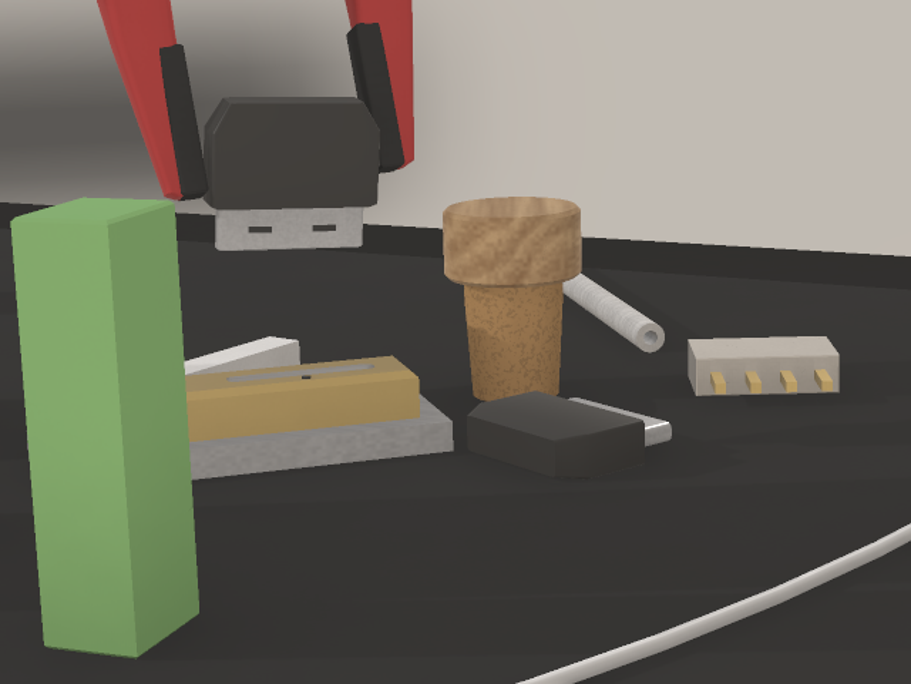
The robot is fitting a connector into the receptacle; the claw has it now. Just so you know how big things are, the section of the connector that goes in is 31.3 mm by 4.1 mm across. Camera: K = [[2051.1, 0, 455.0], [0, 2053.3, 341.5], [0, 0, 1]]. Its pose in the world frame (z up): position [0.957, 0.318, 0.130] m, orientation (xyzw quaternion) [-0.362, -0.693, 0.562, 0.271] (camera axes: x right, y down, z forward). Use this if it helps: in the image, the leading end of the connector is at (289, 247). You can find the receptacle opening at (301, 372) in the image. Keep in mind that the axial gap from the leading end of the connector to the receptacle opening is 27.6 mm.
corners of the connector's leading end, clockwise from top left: (213, 246), (357, 242), (363, 247), (218, 251)
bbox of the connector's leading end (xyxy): [213, 242, 363, 251]
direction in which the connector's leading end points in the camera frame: [-0.05, 0.96, 0.27]
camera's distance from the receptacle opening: 44.0 cm
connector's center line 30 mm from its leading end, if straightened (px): (282, 103)
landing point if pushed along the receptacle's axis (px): (295, 374)

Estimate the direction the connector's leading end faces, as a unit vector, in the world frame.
[0.00, -0.10, -1.00]

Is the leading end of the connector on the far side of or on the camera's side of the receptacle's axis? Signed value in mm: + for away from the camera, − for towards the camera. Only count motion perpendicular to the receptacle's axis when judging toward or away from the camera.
-2

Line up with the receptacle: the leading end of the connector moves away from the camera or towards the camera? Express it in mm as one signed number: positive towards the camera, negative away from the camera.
-2

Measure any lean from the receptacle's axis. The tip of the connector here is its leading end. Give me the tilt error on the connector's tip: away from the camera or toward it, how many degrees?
Away from the camera, 4°

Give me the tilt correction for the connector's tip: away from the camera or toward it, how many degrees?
Toward the camera, 4°

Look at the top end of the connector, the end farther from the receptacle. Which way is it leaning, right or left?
Right

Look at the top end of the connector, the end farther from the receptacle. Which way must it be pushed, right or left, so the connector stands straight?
Left

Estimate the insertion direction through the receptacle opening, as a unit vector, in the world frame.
[0.00, 0.00, -1.00]

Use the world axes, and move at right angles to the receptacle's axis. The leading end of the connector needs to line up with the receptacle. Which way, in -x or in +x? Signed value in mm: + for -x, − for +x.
2
